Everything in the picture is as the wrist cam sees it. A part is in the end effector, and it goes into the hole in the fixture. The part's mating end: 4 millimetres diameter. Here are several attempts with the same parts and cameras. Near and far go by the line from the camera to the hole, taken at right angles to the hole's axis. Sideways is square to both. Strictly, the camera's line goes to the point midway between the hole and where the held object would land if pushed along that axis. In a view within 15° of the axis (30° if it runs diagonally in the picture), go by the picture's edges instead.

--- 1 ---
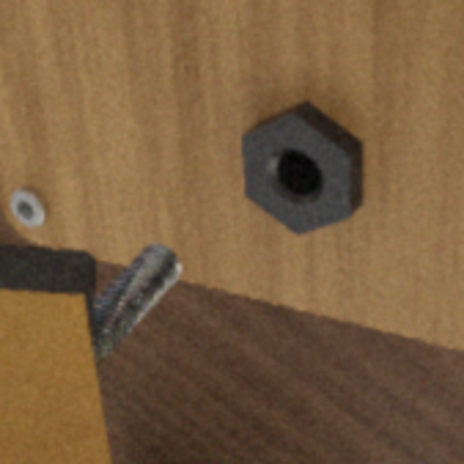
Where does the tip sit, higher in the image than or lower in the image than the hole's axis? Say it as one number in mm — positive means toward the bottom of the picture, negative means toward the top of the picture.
-2.9
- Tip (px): (162, 261)

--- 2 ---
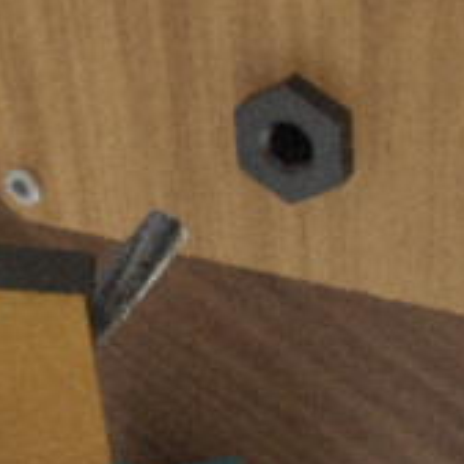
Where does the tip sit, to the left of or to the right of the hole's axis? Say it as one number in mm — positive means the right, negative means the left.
-3.0
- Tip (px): (166, 226)
